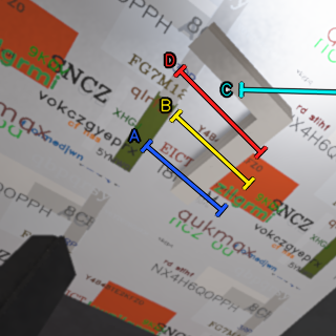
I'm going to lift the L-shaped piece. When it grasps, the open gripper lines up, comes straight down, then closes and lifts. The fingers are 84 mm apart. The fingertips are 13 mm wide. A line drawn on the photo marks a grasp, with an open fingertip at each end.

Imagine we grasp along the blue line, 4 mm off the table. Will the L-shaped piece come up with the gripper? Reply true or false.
true
